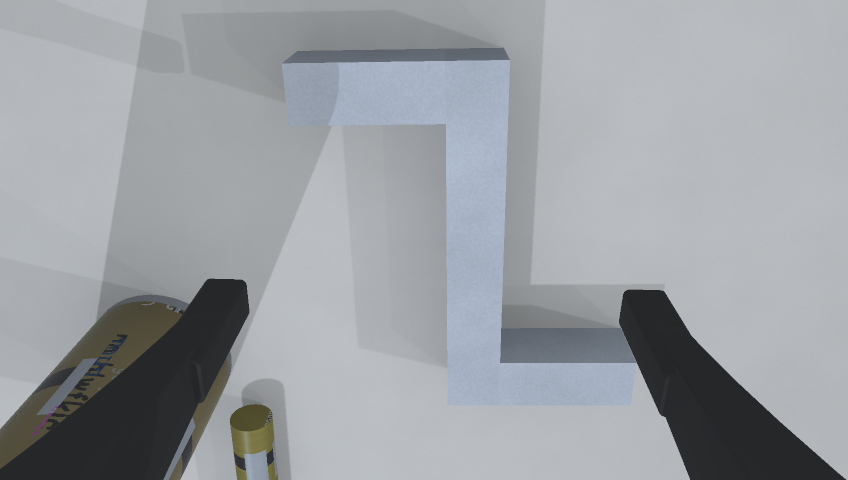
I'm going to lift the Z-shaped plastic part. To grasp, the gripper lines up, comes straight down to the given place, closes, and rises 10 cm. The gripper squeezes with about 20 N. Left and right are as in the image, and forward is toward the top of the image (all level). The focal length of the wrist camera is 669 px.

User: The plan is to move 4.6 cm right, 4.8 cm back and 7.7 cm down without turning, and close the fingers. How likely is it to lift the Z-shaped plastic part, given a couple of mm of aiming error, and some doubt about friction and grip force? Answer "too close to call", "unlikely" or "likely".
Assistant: too close to call

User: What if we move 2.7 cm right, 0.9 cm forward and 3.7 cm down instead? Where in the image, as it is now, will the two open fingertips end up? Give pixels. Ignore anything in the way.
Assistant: (380, 200) and (692, 207)

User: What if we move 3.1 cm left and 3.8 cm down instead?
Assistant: (174, 227) and (473, 234)

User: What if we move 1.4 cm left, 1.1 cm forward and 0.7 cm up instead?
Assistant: (169, 265) and (567, 275)

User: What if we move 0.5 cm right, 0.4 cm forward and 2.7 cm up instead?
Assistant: (232, 351) and (683, 364)
